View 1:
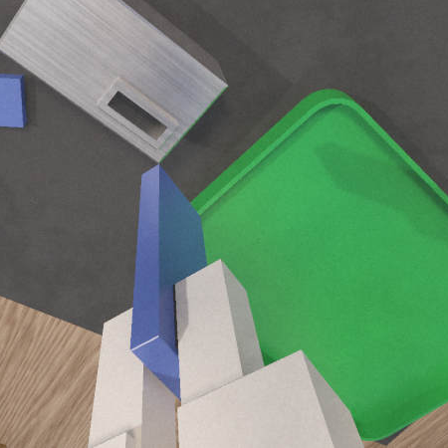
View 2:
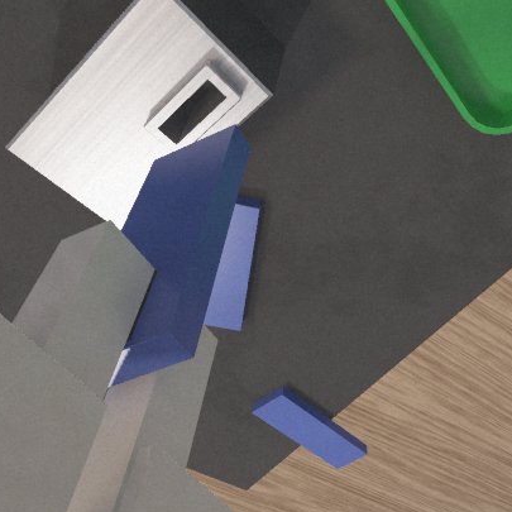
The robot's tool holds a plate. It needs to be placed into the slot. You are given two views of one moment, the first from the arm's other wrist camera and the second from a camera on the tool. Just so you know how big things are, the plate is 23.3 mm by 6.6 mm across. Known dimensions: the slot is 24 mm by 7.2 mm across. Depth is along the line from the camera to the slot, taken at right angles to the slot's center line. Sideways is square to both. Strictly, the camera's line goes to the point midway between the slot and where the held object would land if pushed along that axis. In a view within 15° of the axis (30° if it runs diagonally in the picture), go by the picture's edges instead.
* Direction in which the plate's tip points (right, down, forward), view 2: [-0.04, -0.70, 0.72]
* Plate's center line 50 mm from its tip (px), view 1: [176, 304]
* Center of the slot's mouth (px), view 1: [137, 116]
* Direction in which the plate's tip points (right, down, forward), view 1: [0.02, -0.46, 0.89]

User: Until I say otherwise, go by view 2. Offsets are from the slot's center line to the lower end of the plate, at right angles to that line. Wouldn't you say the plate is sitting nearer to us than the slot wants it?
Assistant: Yes

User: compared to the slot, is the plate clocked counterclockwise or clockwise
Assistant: clockwise

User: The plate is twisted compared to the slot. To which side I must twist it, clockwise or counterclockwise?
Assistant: Counterclockwise
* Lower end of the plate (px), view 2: [202, 153]
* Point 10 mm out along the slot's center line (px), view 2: [184, 128]
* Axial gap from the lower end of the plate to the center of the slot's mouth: 42.6 mm

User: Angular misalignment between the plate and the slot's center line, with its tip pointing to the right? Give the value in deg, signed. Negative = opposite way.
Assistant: 0

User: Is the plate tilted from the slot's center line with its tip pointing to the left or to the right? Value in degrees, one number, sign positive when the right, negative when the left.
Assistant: 0

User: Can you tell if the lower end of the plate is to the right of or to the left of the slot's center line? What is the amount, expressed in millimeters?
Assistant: Right, 6.4 mm

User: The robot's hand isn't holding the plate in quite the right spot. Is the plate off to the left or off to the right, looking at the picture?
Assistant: It's off to the right.
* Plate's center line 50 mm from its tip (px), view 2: [153, 284]
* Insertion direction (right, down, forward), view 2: [-0.04, -0.69, 0.72]
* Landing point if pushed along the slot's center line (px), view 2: [230, 82]
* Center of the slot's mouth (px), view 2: [191, 113]
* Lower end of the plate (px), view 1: [171, 195]
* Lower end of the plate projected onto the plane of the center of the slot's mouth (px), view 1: [168, 142]

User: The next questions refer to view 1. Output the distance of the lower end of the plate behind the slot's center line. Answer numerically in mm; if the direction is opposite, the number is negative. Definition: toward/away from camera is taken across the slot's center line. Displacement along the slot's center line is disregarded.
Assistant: 10.9

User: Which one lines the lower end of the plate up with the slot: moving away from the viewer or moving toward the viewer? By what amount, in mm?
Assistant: Toward, 10.9 mm
